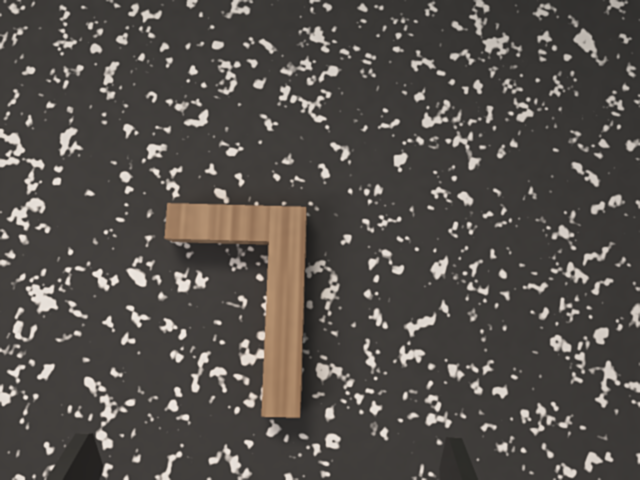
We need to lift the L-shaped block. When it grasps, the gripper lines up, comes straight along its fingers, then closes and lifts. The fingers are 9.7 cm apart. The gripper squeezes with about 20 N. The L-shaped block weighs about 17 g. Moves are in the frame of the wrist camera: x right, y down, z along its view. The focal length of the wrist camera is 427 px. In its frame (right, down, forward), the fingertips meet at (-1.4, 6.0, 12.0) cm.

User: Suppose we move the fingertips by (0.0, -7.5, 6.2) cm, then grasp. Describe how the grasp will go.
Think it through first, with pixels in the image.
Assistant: Open fingertips: (174, 203) and (401, 206)
Their height above the table: 2.9 cm
Way in: clear.
Between the pads: nothing. They close 1.6 cm short of it.
Answer: The fingers miss it, and close on air.

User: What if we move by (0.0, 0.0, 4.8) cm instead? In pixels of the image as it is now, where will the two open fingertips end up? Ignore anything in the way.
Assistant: (161, 389) and (407, 392)

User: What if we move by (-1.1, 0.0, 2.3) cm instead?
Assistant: (100, 416) and (390, 419)

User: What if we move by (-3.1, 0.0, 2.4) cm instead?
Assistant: (43, 414) and (331, 418)

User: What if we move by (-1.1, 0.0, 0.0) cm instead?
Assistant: (58, 449) and (403, 453)
